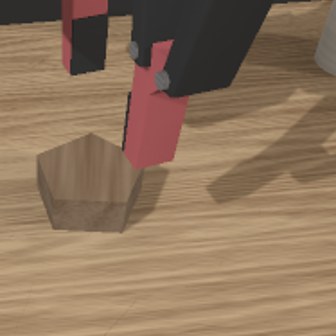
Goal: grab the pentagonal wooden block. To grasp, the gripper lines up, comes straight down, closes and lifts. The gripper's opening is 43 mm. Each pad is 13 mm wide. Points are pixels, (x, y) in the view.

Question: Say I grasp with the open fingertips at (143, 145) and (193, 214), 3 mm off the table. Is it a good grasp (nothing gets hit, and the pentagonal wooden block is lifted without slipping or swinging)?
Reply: No
